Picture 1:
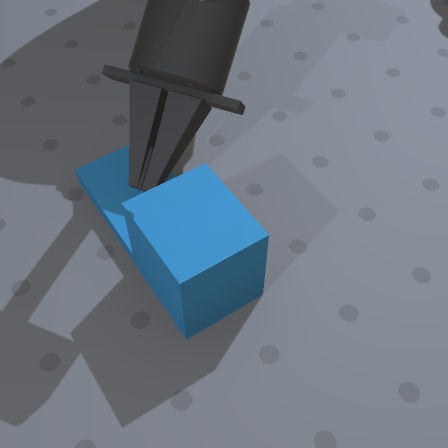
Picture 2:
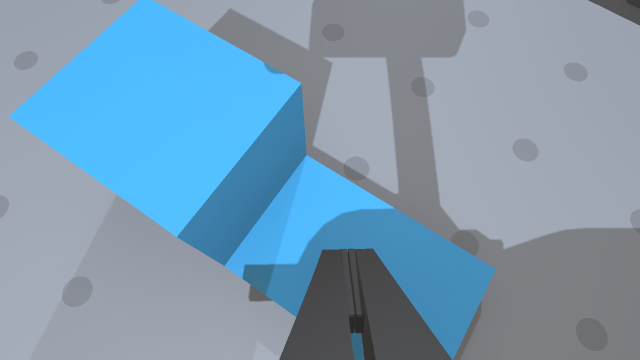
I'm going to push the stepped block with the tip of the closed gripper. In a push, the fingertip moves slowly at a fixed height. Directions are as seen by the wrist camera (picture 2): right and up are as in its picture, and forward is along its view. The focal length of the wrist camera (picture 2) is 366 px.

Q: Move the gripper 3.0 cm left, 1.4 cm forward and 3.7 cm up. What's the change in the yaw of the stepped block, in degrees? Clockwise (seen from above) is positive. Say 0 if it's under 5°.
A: -11
